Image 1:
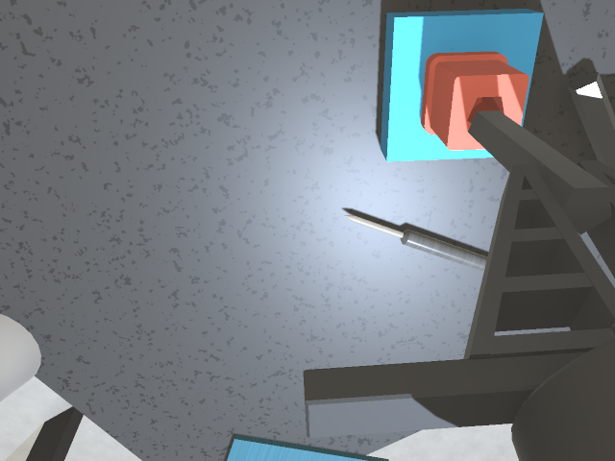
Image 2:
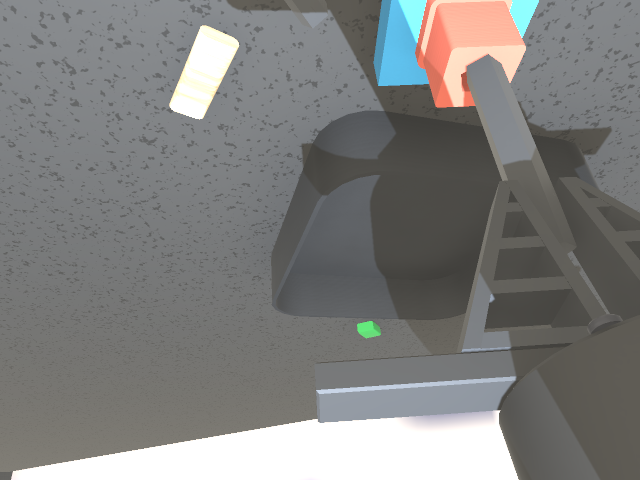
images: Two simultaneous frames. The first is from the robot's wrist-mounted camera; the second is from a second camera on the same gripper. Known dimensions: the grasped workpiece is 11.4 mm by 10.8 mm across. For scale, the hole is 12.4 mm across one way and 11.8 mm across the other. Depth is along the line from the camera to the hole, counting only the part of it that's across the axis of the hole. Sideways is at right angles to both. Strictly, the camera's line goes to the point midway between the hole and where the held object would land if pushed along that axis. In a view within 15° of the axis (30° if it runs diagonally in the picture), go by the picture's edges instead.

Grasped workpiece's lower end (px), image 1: (485, 125)
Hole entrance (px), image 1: (487, 113)
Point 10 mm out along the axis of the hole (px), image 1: (498, 122)
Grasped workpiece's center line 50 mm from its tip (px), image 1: (554, 182)
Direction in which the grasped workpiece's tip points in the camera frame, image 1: [-0.01, -0.45, 0.89]
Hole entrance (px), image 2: (477, 78)
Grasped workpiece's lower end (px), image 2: (482, 69)
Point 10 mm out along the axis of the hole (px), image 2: (485, 100)
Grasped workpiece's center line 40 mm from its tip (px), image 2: (521, 170)
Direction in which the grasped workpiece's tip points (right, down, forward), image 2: [-0.11, -0.88, 0.46]
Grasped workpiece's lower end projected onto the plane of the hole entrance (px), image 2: (481, 68)
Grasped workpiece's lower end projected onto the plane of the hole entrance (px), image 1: (485, 125)
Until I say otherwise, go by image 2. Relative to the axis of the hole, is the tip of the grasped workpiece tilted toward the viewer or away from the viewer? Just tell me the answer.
Toward
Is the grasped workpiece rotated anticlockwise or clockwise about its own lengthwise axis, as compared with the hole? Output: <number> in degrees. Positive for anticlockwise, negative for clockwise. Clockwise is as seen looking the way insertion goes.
1
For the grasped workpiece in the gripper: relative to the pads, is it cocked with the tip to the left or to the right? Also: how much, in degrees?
Left, 2 degrees
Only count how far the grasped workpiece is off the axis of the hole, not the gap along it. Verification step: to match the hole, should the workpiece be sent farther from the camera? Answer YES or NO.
YES
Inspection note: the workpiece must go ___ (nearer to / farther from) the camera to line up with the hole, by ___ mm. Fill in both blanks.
Farther from, 3 mm
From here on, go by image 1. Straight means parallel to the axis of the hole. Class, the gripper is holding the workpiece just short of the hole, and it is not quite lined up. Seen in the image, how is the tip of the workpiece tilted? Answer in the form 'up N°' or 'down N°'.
down 2°
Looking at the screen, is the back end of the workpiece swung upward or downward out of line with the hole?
upward
